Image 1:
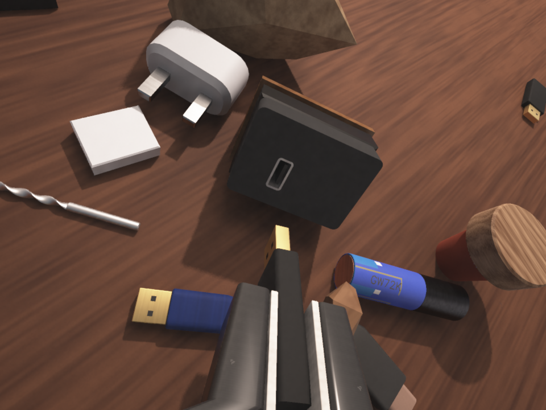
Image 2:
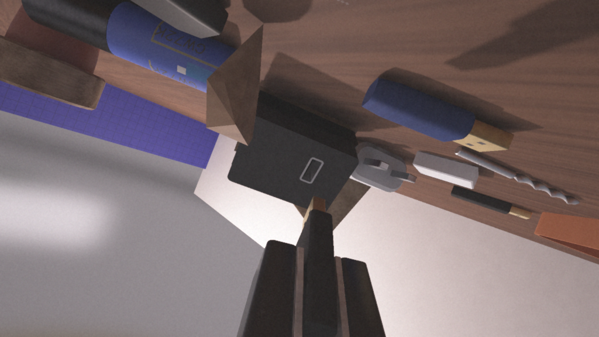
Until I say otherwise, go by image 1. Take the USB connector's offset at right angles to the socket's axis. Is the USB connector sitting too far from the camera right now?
Yes
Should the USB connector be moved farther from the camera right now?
No
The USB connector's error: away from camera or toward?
Away from the camera.
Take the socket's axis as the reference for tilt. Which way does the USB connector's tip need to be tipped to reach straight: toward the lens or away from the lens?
Away from the lens, by 6°.
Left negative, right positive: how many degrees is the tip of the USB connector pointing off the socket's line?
-2°
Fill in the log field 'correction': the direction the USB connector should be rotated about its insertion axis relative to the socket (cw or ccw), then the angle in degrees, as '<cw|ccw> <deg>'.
cw 6
